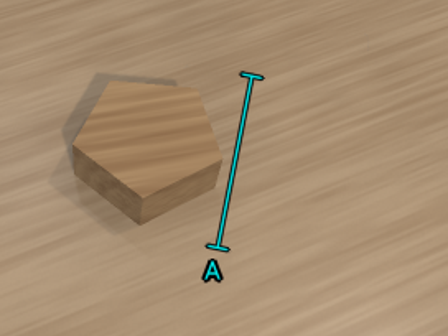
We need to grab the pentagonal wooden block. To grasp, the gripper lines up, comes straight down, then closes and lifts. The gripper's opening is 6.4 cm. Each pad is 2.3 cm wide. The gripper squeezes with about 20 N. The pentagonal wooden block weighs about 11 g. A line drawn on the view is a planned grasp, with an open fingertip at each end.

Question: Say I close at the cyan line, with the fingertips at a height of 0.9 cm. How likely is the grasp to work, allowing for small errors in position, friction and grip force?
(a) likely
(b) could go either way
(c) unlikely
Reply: c
